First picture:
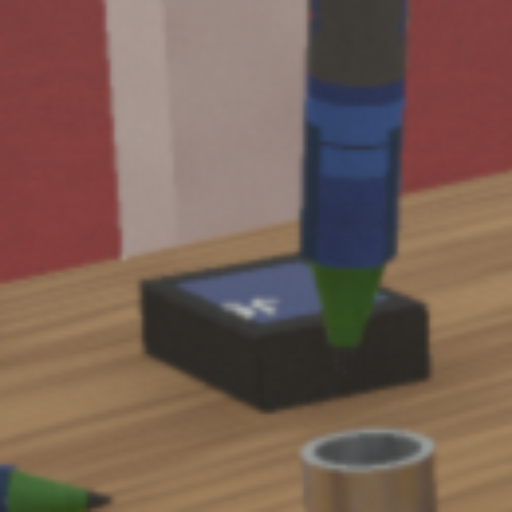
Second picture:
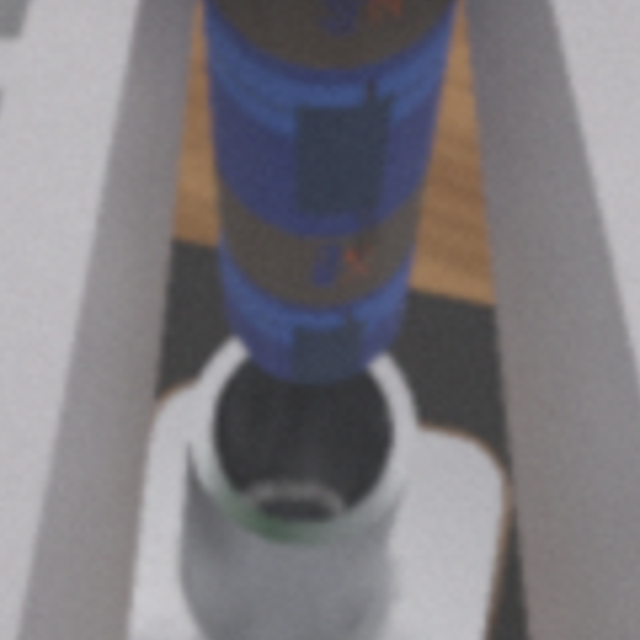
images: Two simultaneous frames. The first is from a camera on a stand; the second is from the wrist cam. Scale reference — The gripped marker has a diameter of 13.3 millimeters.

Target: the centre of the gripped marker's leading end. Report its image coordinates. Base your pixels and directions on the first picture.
(343, 371)
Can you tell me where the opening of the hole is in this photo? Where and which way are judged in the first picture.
(367, 449)
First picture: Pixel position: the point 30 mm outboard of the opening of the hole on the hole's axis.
(356, 237)
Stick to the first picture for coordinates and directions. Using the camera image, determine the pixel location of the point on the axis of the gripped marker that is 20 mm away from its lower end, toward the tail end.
(348, 234)
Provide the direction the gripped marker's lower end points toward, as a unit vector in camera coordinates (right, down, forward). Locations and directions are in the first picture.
[-0.06, 0.94, 0.35]
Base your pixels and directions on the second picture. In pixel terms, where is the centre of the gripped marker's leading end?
(312, 340)
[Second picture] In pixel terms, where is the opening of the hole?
(302, 428)
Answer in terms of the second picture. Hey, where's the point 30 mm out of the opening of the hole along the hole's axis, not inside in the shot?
(327, 293)
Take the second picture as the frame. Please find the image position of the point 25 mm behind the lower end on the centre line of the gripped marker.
(315, 266)
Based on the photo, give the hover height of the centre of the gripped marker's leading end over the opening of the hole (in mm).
10.7
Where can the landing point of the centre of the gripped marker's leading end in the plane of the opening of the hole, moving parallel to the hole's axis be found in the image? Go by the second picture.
(303, 386)
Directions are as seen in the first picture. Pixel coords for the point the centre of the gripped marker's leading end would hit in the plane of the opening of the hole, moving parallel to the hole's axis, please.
(347, 446)
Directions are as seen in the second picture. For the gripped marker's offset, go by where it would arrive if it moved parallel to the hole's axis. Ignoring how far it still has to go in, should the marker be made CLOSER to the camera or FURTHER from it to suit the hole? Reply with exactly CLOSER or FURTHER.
CLOSER
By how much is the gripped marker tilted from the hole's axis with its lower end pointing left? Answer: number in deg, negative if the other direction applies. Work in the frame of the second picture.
-1
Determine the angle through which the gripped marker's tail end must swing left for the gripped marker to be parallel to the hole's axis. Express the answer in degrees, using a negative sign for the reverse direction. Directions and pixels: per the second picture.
-1
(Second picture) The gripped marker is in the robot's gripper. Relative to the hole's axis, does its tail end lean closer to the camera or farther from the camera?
closer
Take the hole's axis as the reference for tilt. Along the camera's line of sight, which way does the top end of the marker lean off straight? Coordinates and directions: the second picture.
Toward the camera
